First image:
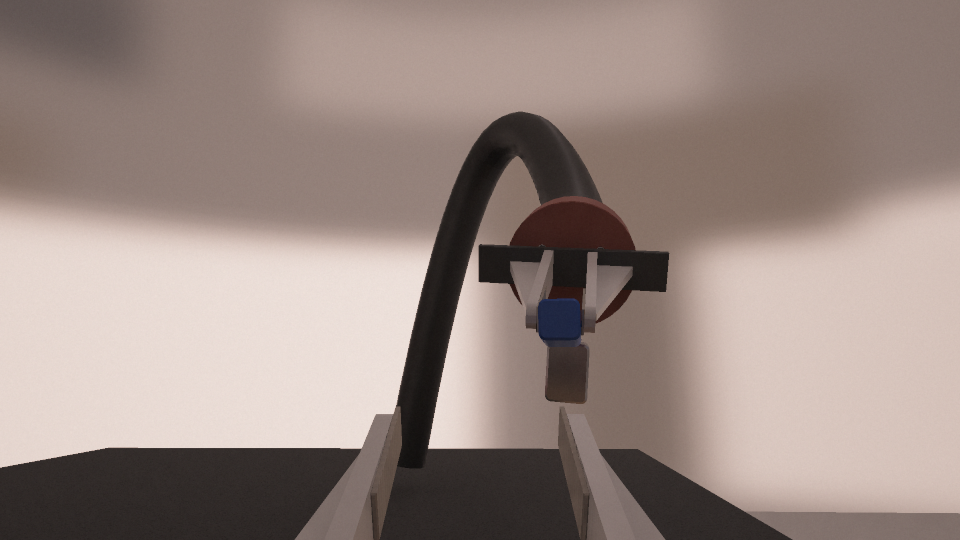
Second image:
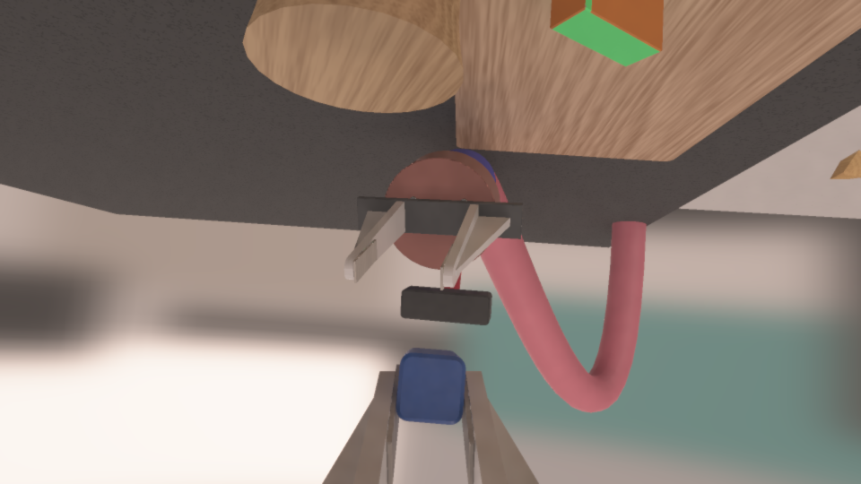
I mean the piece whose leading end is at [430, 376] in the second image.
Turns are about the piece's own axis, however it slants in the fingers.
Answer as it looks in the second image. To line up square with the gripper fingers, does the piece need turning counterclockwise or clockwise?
Counterclockwise
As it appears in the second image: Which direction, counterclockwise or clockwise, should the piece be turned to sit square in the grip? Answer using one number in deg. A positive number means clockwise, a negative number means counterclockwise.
-5
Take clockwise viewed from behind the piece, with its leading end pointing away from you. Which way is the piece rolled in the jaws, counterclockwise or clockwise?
Clockwise
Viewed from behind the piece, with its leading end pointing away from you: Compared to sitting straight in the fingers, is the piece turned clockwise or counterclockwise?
Clockwise
